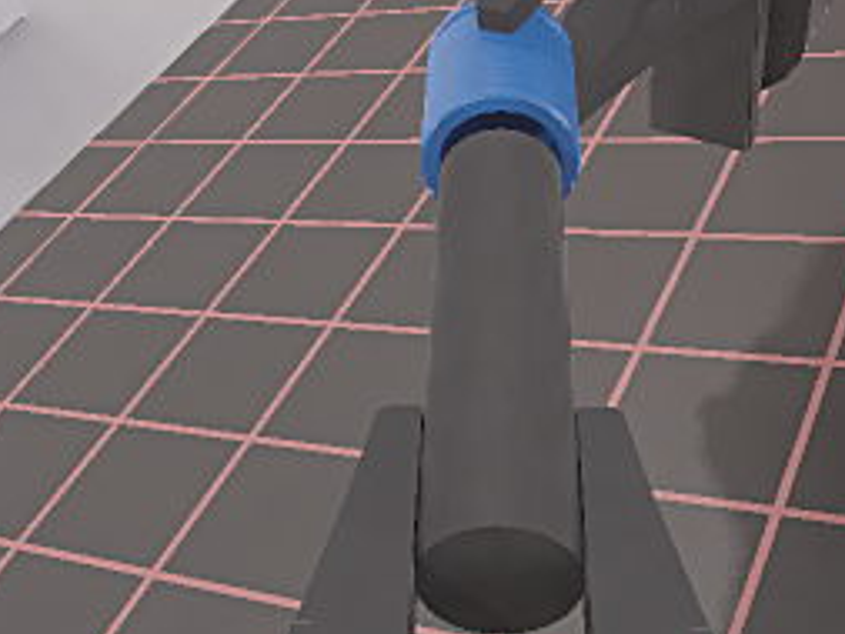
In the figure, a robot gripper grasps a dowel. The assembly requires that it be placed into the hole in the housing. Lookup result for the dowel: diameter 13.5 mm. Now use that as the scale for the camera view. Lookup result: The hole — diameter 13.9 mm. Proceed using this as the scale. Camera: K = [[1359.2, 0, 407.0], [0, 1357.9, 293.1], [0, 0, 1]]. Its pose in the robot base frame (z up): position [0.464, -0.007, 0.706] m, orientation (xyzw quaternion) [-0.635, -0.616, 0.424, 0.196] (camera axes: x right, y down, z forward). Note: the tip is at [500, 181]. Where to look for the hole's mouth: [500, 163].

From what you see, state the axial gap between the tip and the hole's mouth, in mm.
3.4 mm
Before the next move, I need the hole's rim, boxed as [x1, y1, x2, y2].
[438, 111, 562, 213]
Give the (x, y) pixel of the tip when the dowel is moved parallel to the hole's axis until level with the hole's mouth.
[500, 163]
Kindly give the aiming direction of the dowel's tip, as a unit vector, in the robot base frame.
[-1.00, -0.05, 0.04]
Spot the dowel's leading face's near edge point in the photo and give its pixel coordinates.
[500, 129]
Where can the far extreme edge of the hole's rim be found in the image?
[500, 213]
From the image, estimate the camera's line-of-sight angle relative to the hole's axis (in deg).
34 degrees
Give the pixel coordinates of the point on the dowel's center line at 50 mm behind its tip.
[499, 529]
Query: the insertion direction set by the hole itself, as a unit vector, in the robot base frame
[-1.00, -0.06, 0.04]
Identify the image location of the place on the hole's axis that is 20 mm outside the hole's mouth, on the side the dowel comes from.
[500, 275]
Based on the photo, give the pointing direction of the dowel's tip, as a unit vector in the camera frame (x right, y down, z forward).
[0.05, -0.64, 0.77]
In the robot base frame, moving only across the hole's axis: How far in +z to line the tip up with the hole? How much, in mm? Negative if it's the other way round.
0.0
